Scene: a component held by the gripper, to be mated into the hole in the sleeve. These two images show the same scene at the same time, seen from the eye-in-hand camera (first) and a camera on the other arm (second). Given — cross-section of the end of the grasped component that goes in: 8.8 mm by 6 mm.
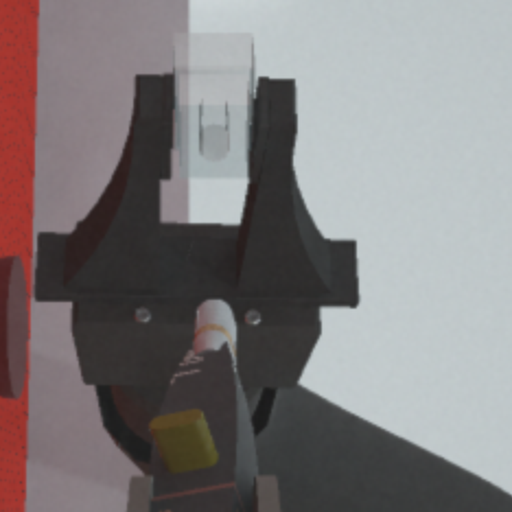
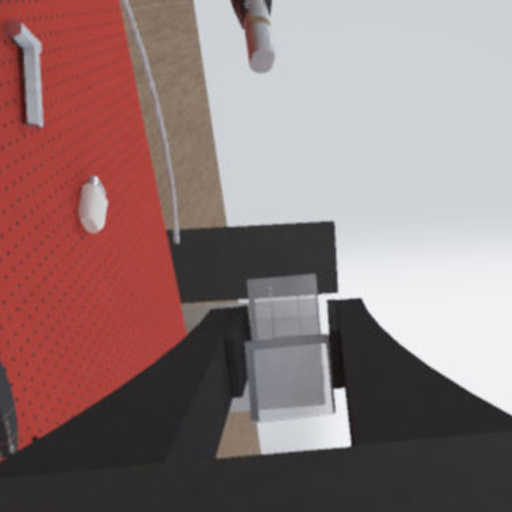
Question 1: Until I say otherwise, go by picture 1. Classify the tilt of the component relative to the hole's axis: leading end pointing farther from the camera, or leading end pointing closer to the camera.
farther

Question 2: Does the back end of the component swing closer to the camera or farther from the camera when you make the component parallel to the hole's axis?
farther
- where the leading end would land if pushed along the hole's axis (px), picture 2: (283, 284)
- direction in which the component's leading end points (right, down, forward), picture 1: [0.05, -0.56, 0.83]
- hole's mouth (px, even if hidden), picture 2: (283, 285)
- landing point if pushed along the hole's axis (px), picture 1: (213, 143)
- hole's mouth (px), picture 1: (213, 143)
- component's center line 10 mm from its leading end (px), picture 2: (257, 30)

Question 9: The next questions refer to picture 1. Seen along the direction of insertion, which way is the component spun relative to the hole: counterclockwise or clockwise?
It's spun counterclockwise.

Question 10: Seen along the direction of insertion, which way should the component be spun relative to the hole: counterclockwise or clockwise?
It should be spun clockwise.
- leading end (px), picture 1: (216, 319)

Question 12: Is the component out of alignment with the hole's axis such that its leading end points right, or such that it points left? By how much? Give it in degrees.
2.4° right

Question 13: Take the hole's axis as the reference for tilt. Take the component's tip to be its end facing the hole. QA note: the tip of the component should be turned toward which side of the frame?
Left
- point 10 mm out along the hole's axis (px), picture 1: (214, 168)
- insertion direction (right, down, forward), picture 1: [0.00, -0.70, 0.72]

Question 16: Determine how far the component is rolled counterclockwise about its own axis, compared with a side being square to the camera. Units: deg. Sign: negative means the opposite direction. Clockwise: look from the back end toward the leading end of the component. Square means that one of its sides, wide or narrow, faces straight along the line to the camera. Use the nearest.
18.9
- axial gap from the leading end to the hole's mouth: 0.058 m

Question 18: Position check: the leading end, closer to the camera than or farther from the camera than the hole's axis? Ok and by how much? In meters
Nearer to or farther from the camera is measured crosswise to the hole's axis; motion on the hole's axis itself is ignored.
0.000 m
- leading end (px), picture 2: (262, 61)
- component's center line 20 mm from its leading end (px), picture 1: (212, 387)
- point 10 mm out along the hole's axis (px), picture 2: (279, 244)
